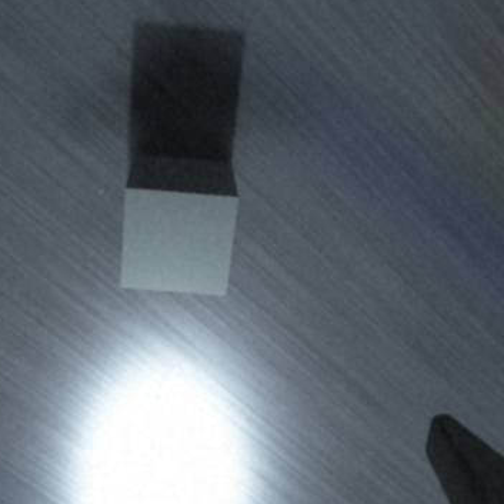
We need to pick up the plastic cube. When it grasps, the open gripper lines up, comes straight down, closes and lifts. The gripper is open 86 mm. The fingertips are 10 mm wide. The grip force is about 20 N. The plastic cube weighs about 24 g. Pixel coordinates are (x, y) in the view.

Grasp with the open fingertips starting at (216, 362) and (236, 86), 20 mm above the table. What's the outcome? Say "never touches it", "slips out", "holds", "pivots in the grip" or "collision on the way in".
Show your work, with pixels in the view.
Way in: clear.
The fingers overlap it by 10 mm from their tips.
Width at the pads: 29 mm
Once gripped, the pads press on it head-on.
Weight: about 24 g
Center of mass: (178, 222), 13 mm horizontally from the middle of where it's gripped
The pads can hold that.
Answer: holds
